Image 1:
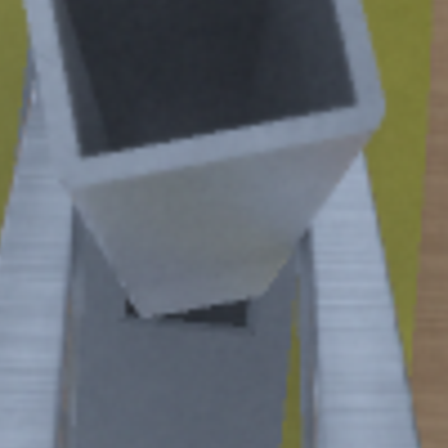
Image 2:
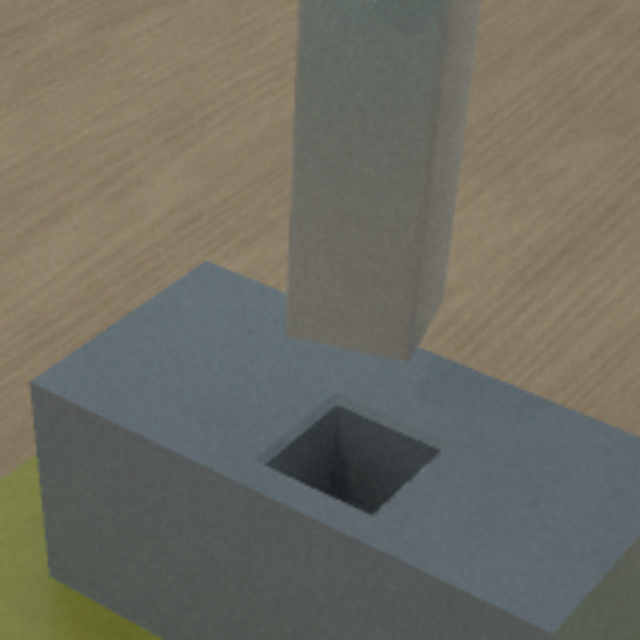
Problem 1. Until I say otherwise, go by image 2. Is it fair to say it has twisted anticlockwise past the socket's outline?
Yes
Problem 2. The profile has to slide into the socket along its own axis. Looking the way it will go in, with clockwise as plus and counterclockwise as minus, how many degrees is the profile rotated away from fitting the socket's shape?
-16°
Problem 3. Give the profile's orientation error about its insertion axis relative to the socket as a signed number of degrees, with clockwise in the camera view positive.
-16°
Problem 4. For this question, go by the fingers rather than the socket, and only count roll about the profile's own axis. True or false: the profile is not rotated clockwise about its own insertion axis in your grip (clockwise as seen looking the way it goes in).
True
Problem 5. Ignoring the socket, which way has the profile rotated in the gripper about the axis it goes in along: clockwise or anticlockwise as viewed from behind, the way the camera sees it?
anticlockwise
